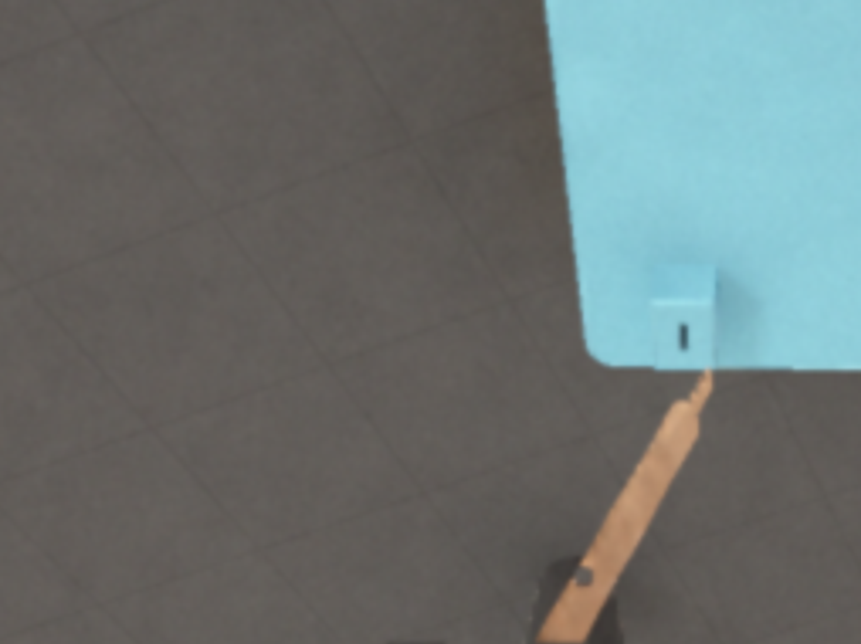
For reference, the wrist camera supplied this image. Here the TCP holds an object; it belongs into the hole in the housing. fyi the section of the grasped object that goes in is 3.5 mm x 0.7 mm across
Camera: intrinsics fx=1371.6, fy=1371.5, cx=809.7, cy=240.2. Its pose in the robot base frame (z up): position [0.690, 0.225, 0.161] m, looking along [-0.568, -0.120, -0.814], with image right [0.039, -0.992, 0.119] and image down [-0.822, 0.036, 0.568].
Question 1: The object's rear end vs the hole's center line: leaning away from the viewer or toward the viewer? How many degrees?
8° away

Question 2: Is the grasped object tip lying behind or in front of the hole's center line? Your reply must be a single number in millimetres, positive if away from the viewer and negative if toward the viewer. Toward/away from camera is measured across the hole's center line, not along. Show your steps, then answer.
Tip at (709, 378), hole at (683, 337)
Gap along the axis ≈ 7.0 mm
Pushed straight in, it lands at (714, 336)
Its miss has a component of 4.6 px toward the viewer
Scale that way ≈ 6.98 px/mm
Offset = 4.6 / 6.98 = 0.7 mm
Answer: -0.7

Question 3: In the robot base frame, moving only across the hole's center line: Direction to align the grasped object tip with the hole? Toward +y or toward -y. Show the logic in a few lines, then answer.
Move to the right ≈ -3.4 mm, along [-0.11, -0.98, 0.14]
Move away from the viewer ≈ 0.7 mm, along [-0.99, 0.11, -0.02]
y: -3.4 × -0.98 + 0.7 × 0.11 = 3.4 mm
Answer: +y

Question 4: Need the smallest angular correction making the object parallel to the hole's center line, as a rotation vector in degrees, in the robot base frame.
[18, 6, -1]

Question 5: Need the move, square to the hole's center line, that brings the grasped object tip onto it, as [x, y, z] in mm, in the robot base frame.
[-0.3, 3.4, -0.5]

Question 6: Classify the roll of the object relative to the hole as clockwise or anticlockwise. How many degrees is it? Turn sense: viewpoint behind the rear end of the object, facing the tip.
Hard to tell from this view: somewhere between 22° clockwise and 11° anticlockwise. I'd look again from closer, or from another side.

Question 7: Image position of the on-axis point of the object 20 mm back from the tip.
(629, 518)

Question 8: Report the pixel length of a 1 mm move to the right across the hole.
9.0

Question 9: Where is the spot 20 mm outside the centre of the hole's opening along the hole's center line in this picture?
(663, 464)
